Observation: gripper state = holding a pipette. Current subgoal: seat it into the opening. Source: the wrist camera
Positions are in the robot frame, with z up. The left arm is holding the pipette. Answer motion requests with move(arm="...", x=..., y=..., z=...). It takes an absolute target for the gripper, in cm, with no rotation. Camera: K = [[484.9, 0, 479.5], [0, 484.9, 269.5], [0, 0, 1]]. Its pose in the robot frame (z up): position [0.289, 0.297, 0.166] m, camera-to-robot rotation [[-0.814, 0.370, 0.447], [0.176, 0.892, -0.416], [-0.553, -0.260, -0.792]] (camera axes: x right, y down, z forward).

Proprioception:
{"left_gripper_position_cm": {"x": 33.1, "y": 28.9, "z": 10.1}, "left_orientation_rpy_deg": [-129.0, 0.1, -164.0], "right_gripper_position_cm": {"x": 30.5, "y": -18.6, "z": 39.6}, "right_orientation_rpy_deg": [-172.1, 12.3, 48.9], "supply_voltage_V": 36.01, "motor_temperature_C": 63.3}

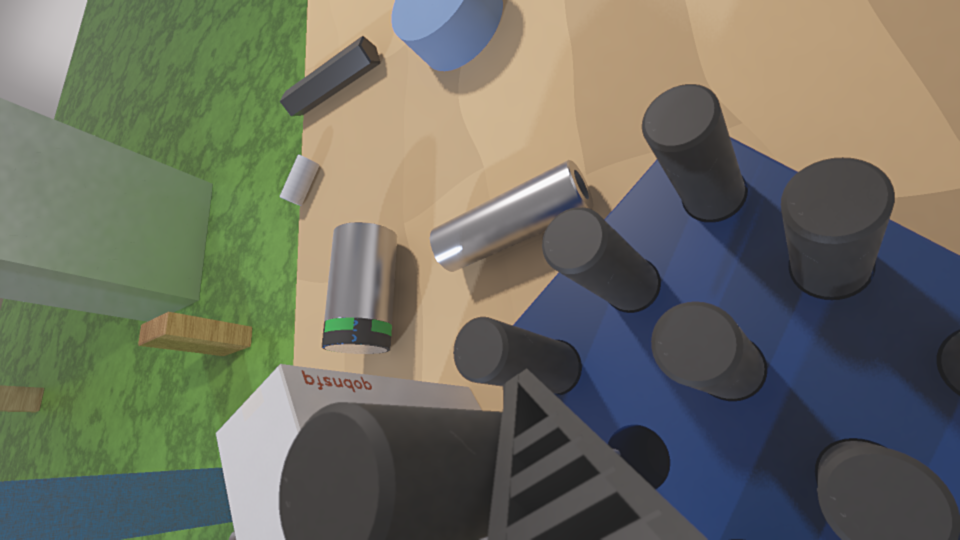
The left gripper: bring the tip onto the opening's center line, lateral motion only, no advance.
move(arm="left", x=33.4, y=29.0, z=10.1)
